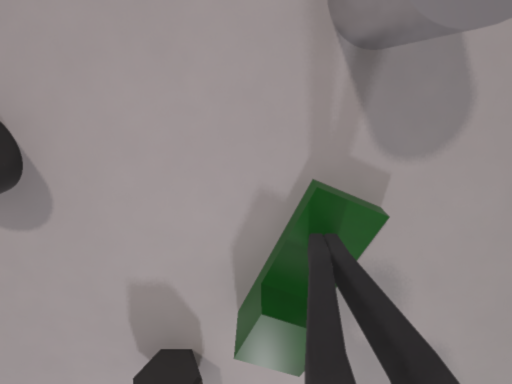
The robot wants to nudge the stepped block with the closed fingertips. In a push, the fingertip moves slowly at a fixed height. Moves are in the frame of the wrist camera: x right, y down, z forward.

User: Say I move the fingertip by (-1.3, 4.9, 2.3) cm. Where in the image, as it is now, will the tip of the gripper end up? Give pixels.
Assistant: (295, 306)

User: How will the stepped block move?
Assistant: It slides along with almost no turn.
